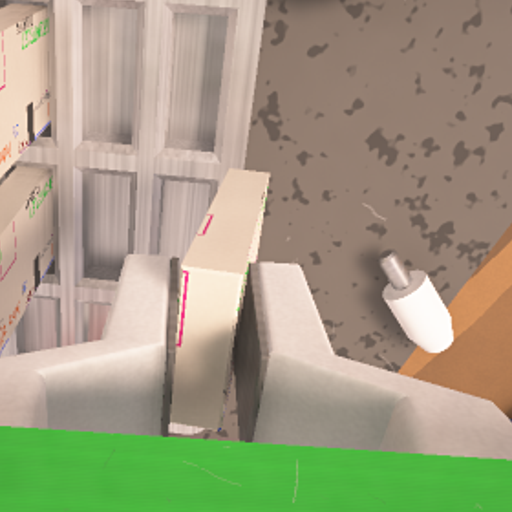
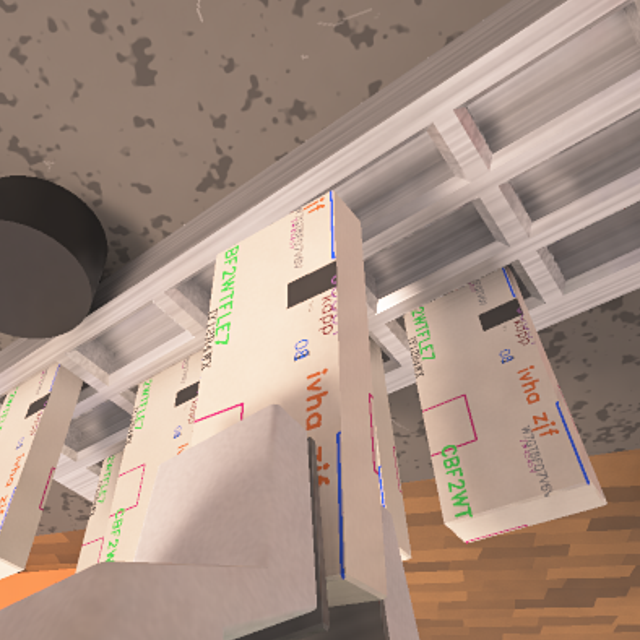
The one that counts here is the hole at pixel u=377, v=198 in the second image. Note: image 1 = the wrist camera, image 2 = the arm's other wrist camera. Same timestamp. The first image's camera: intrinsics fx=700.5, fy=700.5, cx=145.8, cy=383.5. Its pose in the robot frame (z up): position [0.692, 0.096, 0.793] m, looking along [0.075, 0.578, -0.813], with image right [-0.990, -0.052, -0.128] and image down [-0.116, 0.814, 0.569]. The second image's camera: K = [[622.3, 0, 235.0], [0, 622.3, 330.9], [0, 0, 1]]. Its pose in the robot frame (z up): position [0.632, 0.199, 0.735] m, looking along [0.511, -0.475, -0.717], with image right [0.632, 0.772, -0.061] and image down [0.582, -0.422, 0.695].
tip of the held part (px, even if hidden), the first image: [241, 229]
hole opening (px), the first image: [180, 240]
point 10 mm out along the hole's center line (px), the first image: [177, 256]
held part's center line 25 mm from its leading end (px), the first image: [229, 265]
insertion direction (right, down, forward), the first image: [0.13, -0.57, 0.81]
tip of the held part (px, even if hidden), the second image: [285, 237]
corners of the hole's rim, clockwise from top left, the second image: [301, 214], [428, 135], [456, 180], [333, 251]
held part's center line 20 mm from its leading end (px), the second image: [282, 319]
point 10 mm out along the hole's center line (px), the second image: [382, 225]
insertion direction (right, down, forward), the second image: [0.06, -0.69, 0.72]
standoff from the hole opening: 19.9 mm
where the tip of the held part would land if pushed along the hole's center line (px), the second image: [286, 181]
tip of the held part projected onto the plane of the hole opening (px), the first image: [242, 198]
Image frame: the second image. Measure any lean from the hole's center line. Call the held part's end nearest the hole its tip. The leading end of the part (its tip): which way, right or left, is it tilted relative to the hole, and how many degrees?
Right, 2°
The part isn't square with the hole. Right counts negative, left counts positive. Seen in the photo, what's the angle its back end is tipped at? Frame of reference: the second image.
2°
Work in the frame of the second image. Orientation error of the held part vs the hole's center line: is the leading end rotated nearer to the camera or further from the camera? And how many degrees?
7 deg nearer
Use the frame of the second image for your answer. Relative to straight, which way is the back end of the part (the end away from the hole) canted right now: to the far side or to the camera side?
Far side
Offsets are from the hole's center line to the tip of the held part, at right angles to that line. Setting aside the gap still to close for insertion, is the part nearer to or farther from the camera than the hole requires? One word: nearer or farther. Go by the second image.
nearer
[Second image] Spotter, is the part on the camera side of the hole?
Yes
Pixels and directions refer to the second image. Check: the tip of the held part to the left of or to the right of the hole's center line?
left
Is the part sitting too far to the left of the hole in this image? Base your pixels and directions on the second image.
Yes
